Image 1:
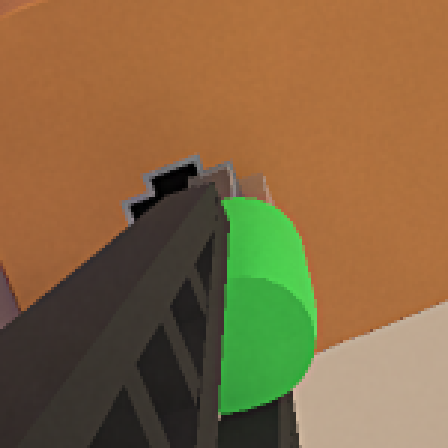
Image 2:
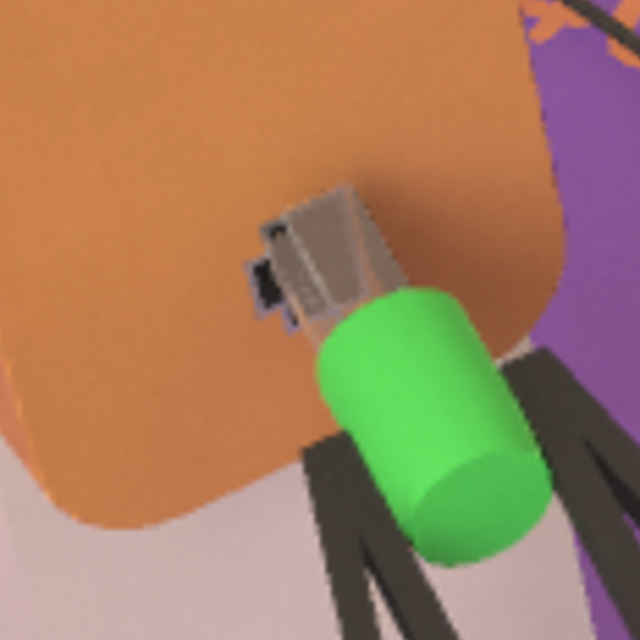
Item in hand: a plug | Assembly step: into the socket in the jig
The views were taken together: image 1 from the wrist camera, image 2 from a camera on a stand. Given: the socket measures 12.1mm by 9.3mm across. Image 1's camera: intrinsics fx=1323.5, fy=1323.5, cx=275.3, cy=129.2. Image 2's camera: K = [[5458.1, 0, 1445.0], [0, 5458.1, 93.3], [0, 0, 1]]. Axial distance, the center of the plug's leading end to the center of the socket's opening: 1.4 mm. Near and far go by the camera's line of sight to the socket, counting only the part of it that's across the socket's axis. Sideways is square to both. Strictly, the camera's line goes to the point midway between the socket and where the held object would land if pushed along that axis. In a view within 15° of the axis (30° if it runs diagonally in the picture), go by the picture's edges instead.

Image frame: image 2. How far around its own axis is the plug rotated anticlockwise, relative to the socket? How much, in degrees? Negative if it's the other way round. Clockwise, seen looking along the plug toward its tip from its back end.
2
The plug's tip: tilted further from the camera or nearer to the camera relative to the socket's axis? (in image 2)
Nearer
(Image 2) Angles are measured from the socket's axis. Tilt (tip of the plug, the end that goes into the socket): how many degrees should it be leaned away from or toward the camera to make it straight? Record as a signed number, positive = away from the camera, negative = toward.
8°
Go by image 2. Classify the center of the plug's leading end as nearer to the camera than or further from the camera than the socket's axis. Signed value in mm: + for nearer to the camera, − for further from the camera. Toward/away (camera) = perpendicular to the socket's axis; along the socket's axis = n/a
3.4
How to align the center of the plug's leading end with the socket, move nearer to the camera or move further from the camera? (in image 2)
Further
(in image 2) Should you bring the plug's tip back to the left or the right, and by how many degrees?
The left, 9°
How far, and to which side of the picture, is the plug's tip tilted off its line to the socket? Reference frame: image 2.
9° to the right
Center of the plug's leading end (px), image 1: [224, 212]
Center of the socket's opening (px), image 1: [187, 213]
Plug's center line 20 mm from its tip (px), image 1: [229, 280]
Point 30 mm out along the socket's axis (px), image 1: [250, 327]
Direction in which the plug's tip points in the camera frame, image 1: [-0.06, -0.29, 0.96]
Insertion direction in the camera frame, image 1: [-0.26, -0.31, 0.91]
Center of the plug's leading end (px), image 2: [324, 232]
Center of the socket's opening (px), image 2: [315, 261]
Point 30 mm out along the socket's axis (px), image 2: [468, 442]
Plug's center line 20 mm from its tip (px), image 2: [412, 387]
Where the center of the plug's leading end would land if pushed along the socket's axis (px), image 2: [317, 224]
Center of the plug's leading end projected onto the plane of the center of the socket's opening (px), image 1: [221, 208]
